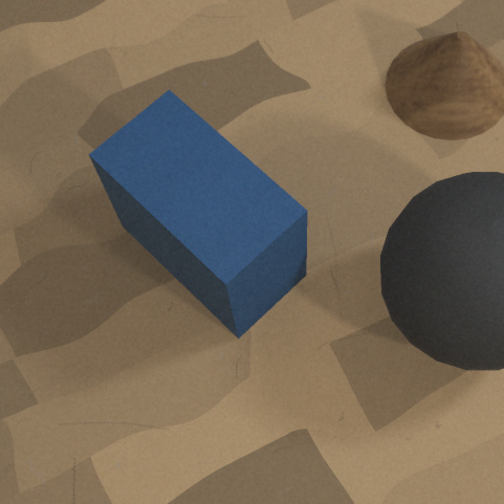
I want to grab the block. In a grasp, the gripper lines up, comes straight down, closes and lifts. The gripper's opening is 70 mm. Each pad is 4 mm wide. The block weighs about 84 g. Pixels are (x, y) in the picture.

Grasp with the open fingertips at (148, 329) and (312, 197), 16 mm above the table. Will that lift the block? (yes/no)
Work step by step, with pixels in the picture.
Way in: clear.
The fingers overlap it by 32 mm from their tips.
Width at the pads: 32 mm
Once gripped, the pads press on it head-on.
Weight: about 84 g
Center of mass: (205, 219), 14 mm horizontally from the middle of where it's gripped
The pads can hold that.
Answer: yes
